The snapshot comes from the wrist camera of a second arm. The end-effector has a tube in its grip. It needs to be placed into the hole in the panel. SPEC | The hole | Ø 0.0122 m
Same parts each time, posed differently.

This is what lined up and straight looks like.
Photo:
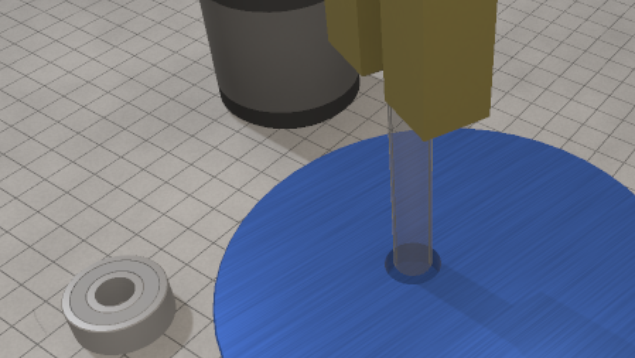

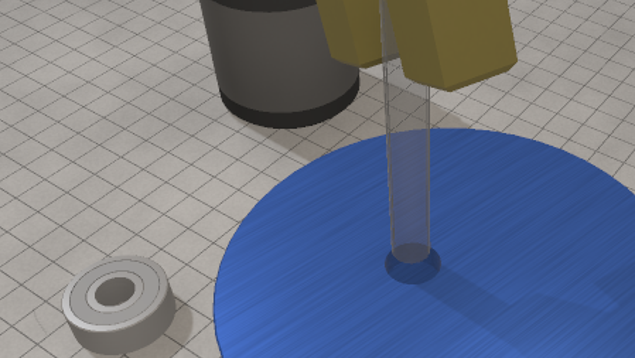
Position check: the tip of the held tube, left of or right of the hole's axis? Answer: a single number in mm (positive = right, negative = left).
0
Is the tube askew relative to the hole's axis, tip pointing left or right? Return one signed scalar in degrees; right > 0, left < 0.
0
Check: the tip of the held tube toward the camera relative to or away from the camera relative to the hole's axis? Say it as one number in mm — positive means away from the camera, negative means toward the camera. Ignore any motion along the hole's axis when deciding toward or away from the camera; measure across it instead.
0
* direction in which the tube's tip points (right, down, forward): [-0.04, 0.70, 0.71]
